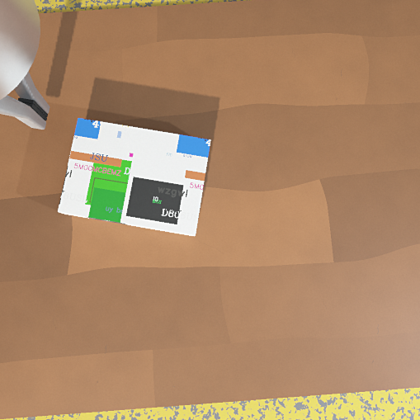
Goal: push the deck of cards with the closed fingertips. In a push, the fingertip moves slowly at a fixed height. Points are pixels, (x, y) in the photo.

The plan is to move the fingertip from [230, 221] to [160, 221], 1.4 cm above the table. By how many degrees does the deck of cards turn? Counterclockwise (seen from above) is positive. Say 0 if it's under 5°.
-16
